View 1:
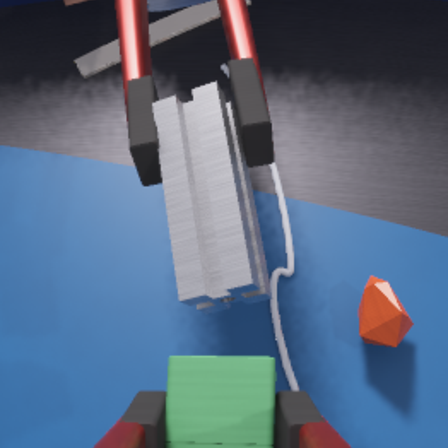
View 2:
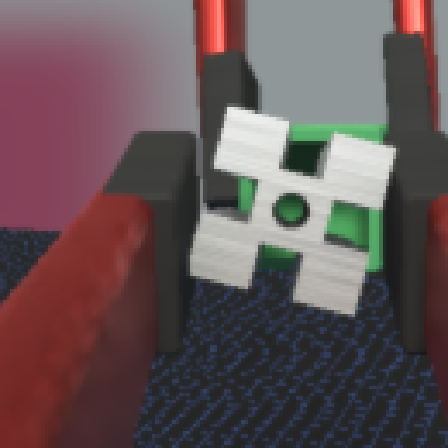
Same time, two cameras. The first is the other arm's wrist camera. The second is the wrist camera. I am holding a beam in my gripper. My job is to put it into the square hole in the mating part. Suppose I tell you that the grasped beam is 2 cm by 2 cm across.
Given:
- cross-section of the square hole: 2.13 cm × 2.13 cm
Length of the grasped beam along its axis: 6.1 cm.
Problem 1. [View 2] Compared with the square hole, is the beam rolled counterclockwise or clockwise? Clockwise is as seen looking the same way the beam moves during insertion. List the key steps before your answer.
Across its tip, its midline runs from x=232, y=192 to x=349, y=221
Matched to the square hole, that would run from x=230, y=207 to x=351, y=206
So it's rolled about 14° clockwise
So: Clockwise
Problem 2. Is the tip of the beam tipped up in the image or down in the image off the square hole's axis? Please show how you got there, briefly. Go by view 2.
Tip at x=291, y=207
50 mm back along its center line: x=291, y=210
If it were straight, that would be at x=218, y=242
The difference has a component of 33.4 px up in the image
At about 7.97 px/mm, that's 33.4 / 7.97 = 4.2 mm
Its rear end leans asin(4.2 / 50) = 5° that way, so its tip points down in the image
So: Down
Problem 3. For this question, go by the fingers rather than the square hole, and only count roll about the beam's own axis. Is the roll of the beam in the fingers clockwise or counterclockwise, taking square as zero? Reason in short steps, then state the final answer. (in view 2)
Across its tip, its midline runs from x=232, y=192 to x=349, y=221
Square in the fingers, that would run from x=230, y=207 to x=351, y=206
So it's rolled about 14° clockwise
So: Clockwise
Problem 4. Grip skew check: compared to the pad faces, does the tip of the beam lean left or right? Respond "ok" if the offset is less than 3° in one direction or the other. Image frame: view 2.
ok
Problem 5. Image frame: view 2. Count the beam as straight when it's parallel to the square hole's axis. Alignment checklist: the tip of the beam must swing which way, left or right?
right
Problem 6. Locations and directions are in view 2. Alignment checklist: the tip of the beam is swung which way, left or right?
left
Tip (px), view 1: x=227, y=299
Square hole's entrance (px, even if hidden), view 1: x=225, y=367
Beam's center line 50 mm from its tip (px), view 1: x=201, y=138
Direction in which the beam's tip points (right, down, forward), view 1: [0.15, 0.97, -0.19]
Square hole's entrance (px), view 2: x=309, y=199
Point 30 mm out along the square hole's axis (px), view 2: x=277, y=215
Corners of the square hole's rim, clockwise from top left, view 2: x=251, y=140, x=367, y=140, x=369, y=258, x=252, y=257
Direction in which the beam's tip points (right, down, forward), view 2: [-0.04, 0.13, 0.99]
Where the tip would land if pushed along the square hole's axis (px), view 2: x=309, y=198
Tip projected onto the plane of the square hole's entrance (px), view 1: x=225, y=366
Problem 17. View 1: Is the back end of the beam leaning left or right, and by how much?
Left, 11°
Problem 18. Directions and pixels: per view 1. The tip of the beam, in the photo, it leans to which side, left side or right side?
right
